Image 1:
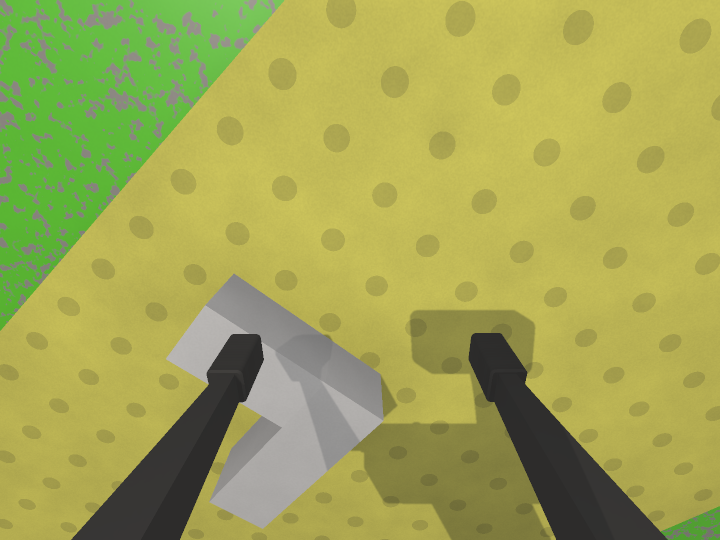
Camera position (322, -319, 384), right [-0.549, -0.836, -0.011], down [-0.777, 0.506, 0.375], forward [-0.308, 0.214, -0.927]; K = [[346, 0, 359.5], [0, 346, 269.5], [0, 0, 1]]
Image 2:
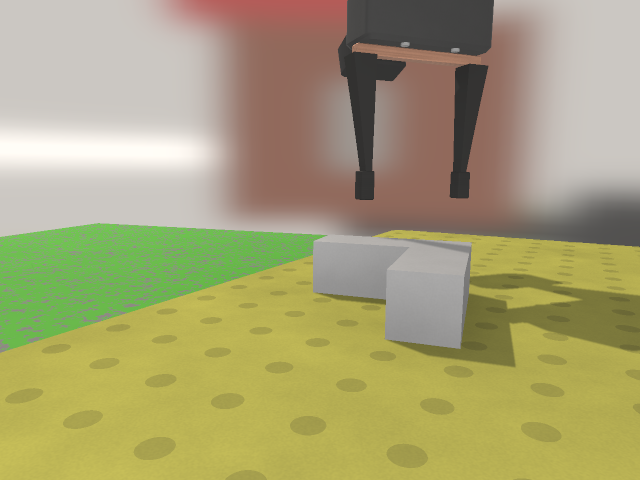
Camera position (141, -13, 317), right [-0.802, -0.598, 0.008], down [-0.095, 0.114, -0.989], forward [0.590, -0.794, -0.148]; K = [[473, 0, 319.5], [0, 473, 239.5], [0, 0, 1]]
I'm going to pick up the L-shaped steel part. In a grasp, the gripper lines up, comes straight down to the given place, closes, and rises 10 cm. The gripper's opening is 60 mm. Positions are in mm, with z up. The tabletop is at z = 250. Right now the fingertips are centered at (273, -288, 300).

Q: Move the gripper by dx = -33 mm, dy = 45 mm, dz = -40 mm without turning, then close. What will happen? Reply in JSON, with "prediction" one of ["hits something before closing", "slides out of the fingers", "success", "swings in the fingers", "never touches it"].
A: {"prediction": "success"}

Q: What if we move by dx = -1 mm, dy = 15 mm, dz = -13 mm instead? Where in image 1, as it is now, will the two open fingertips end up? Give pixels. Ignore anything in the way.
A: (240, 349) and (419, 348)

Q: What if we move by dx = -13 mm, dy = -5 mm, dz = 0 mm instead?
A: (302, 370) and (503, 369)

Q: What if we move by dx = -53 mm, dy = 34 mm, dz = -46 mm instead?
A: (303, 402) and (428, 402)

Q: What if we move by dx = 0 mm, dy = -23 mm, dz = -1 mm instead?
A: (327, 308) and (544, 307)

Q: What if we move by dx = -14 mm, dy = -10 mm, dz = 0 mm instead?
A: (317, 365) and (519, 364)

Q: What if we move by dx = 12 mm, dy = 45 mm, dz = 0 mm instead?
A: (125, 386) and (319, 386)

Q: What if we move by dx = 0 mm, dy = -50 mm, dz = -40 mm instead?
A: (396, 222) and (560, 221)
